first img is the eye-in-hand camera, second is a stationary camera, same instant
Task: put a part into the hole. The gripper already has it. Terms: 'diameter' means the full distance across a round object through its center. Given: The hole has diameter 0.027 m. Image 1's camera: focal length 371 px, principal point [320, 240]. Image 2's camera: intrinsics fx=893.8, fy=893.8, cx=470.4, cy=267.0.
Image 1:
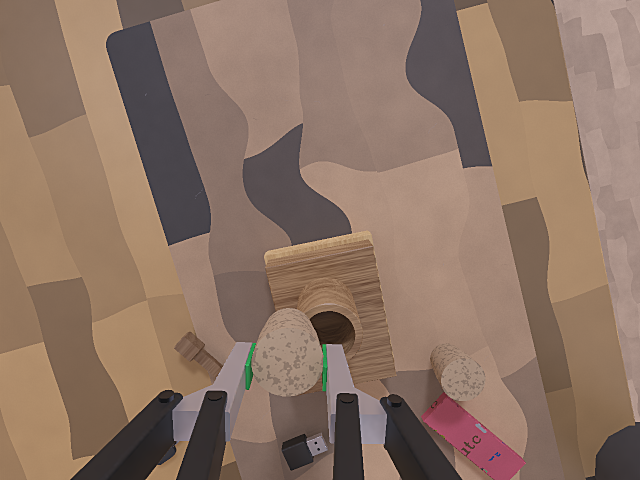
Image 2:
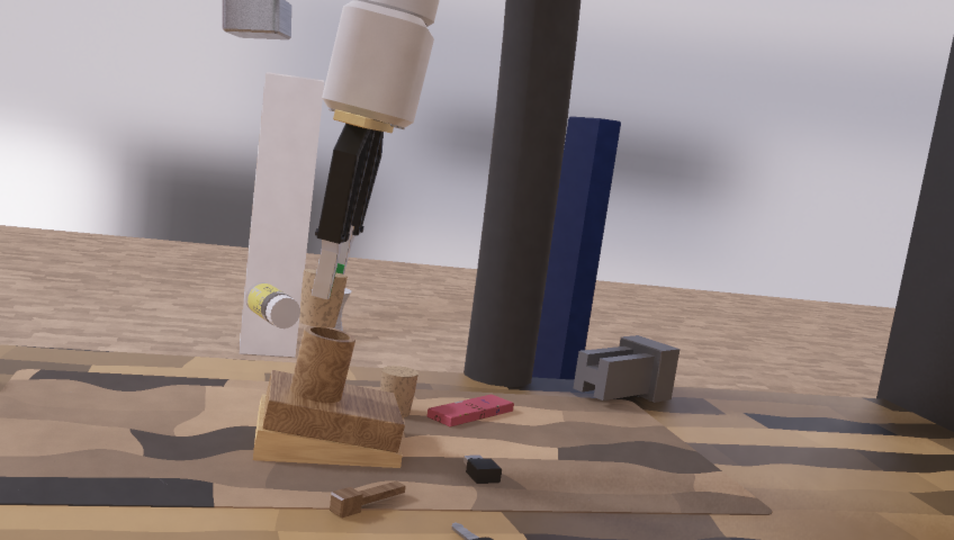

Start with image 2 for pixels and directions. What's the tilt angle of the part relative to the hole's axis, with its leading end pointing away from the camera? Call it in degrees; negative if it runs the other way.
-4
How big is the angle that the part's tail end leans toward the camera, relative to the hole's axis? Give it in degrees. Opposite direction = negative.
-4
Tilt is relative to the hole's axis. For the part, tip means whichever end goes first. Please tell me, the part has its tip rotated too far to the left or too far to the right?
Too far to the right.
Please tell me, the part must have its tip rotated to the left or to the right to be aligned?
To the left.
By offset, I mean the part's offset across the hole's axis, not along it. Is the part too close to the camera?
Yes.
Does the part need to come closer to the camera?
No.
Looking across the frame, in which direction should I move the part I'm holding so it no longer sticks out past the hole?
To the right.
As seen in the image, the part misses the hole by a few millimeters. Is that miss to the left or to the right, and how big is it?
To the left, 9.5 mm
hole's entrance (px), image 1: [328, 336]
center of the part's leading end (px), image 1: [288, 330]
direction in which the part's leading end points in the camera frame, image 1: [-0.07, -0.13, 0.99]
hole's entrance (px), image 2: [330, 333]
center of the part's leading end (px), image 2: [317, 324]
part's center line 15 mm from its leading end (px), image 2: [321, 301]
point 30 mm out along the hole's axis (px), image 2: [340, 290]
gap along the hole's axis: 8.7 mm
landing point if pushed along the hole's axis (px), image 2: [314, 337]
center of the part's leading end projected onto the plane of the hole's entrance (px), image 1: [289, 323]
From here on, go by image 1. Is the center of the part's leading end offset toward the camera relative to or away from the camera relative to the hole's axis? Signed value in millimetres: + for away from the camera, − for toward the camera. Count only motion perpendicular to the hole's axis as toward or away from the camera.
-6.7
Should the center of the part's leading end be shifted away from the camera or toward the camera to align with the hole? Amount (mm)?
away, 6.7 mm
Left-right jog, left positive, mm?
-19.8 mm
